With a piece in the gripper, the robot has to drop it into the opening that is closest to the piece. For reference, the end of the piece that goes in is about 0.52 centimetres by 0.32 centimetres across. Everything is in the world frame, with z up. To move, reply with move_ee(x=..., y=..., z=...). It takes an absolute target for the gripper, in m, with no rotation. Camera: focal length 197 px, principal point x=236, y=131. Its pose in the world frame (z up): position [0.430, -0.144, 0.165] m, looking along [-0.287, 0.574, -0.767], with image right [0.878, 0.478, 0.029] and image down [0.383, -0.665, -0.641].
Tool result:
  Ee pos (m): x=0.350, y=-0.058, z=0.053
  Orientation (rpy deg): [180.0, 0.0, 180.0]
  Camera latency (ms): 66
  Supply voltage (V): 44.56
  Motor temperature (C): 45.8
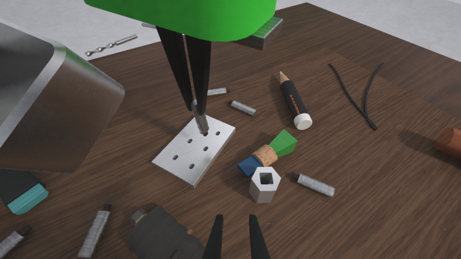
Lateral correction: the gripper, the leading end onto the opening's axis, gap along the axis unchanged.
move_ee(x=0.349, y=-0.061, z=0.053)
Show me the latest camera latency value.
66 ms
